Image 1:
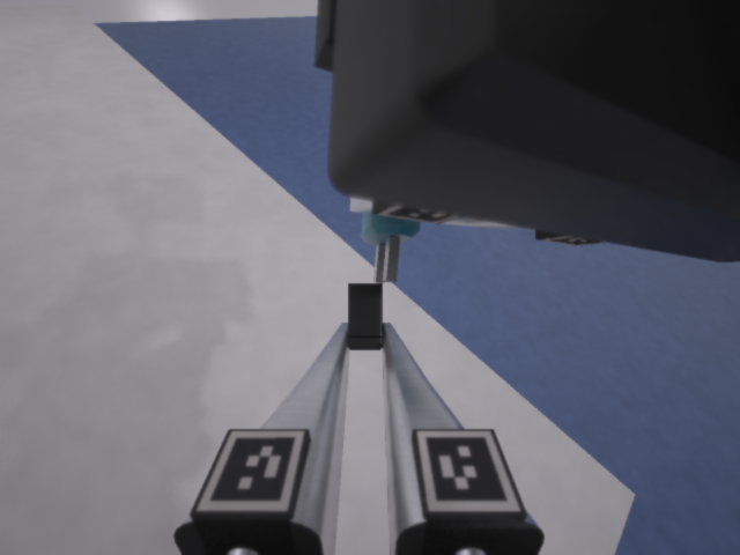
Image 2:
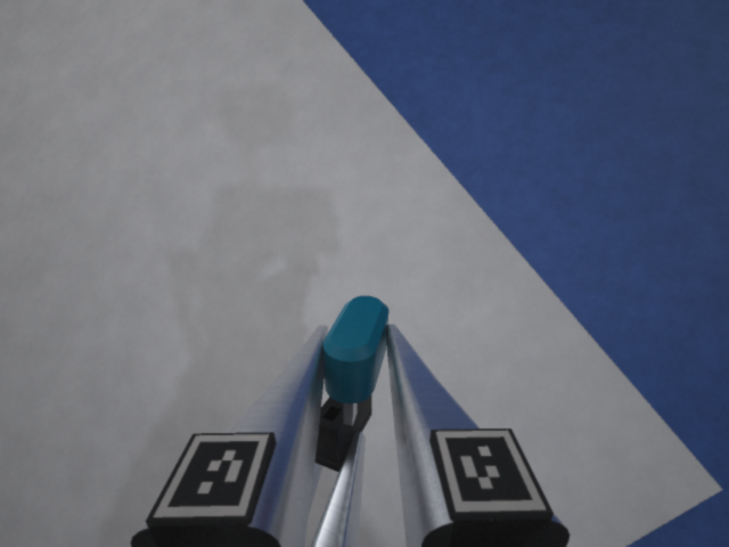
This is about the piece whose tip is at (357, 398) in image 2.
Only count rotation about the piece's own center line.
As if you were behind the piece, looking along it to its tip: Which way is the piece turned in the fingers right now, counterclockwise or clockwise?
clockwise

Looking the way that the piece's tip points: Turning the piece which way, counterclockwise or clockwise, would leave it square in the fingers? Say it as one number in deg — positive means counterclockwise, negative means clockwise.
15.0

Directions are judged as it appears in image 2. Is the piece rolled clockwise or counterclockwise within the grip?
clockwise

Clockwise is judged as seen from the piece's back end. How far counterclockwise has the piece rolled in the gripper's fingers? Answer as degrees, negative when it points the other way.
-15.0
